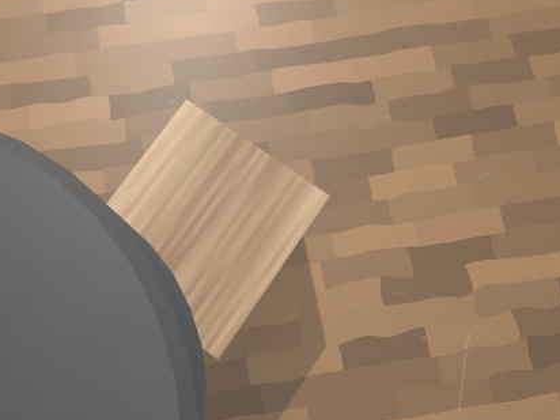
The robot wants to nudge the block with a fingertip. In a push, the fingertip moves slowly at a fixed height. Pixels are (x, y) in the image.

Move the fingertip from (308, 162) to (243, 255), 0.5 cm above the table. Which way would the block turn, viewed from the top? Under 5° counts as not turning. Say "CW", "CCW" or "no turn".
CW
